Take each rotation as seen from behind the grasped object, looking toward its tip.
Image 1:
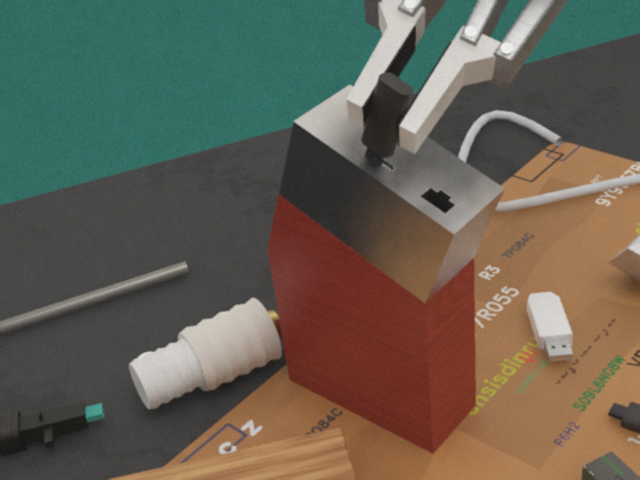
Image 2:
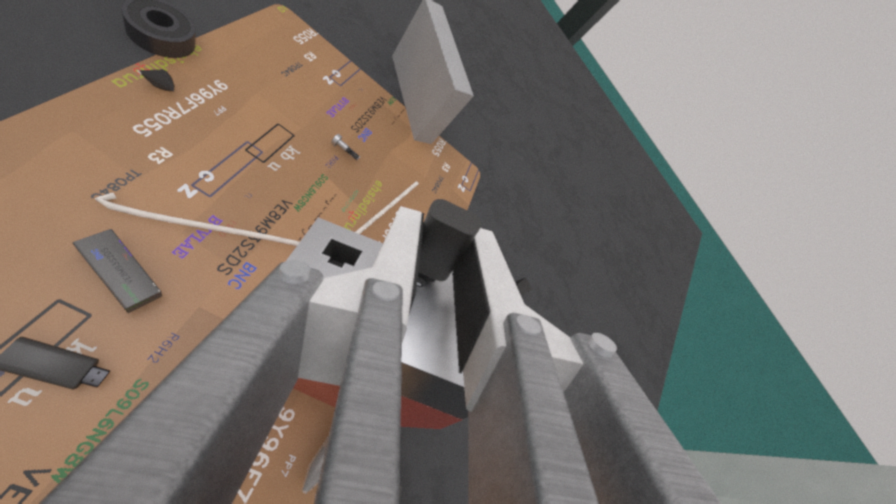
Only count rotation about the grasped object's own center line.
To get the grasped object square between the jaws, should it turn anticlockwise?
yes
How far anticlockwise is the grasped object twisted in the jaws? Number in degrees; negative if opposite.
-13
